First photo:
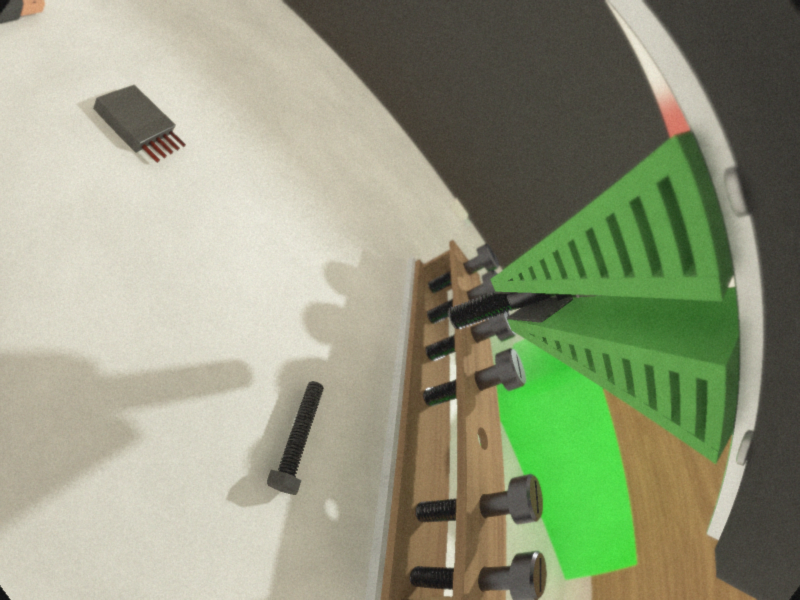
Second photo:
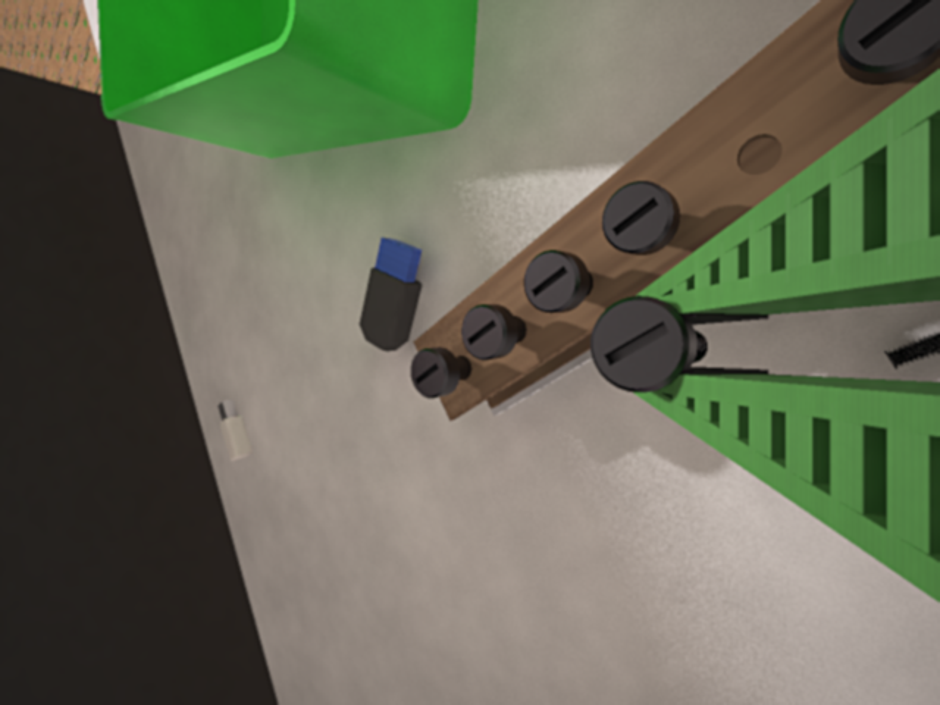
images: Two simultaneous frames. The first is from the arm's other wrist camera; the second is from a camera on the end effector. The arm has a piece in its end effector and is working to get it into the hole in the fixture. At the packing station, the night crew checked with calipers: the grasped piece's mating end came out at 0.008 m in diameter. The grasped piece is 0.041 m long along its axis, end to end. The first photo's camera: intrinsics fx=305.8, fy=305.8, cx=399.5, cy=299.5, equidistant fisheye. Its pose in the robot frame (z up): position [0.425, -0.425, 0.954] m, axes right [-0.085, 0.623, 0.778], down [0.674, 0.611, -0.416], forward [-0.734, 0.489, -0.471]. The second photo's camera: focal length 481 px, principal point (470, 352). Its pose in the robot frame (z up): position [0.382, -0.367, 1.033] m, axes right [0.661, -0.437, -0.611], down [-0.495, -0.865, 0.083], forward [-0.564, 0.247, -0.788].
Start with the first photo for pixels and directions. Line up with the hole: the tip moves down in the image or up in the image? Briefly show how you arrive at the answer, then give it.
Tip at (453, 318), hole at (483, 438)
Gap along the axis ≈ 6.0 mm
Pushed straight in, it lands at (438, 325)
Its miss has a component of 122.8 px up in the image
Scale that way ≈ 2.93 px/mm
Offset = 122.8 / 2.93 = 41.9 mm
=> Down
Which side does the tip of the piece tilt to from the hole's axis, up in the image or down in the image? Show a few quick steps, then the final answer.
Tip at (453, 318)
20 mm back along its center line: (509, 298)
If it were straight, that would be at (507, 293)
The difference has a component of 5.9 px down in the image
At about 3.15 px/mm, that's 5.9 / 3.15 = 1.9 mm
Its back end leans asin(1.9 / 20) = 5° that way, so its tip points up in the image
=> Up
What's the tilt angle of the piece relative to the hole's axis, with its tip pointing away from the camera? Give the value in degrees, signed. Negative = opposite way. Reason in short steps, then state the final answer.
Tip at (453, 318)
20 mm back along its center line: (509, 298)
If it were straight, that would be at (507, 293)
The difference has a component of 0.1 px towards the camera
At about 0.84 px/mm, that's 0.1 / 0.84 = 0.1 mm
Its back end leans asin(0.1 / 20) = 0° that way
=> 0
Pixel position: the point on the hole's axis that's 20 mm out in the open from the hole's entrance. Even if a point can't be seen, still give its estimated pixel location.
(538, 422)
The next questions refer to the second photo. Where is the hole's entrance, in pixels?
(758, 154)
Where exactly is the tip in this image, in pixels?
(689, 346)
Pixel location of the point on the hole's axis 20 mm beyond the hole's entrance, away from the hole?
(743, 127)
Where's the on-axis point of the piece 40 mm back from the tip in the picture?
(636, 344)
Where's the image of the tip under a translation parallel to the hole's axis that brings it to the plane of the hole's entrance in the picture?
(696, 344)
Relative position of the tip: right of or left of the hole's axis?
Left
